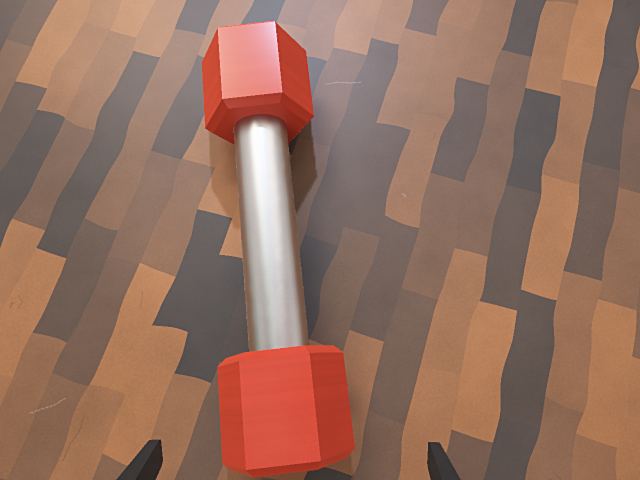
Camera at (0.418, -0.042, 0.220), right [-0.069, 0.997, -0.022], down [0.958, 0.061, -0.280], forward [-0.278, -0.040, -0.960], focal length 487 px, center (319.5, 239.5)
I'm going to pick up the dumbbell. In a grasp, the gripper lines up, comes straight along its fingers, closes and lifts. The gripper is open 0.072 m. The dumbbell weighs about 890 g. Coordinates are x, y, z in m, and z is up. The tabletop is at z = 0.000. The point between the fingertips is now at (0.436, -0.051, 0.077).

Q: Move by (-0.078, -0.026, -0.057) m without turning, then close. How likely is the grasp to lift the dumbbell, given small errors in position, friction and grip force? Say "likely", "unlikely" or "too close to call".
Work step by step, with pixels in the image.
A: Open fingertips: (174, 232) and (341, 232)
Their height above the table: 0.020 m
Way in: clear.
The fingers overlap it by 0.017 m from their tips.
Width at the pads: 0.024 m
Once gripped, the pads press on it about 5° from head-on.
Weight: about 890 g
Center of mass: (269, 232)
The pads can hold that.
Answer: likely
